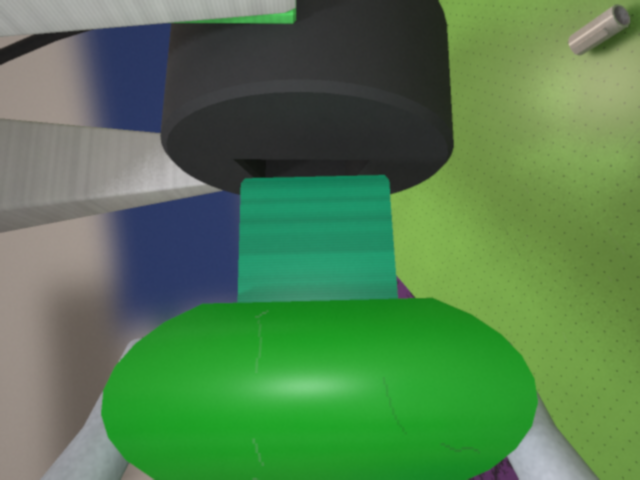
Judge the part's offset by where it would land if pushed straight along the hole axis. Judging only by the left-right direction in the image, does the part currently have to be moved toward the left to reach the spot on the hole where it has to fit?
Yes

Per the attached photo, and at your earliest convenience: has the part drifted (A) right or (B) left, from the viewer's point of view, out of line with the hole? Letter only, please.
A

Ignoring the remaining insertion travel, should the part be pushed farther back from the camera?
Yes.

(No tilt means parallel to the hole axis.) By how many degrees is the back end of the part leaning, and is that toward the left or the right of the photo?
2°, toward the right.

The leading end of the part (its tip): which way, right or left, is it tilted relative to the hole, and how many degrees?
Left, 2°

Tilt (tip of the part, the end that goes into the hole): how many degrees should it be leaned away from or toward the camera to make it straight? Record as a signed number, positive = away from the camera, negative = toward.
-4°
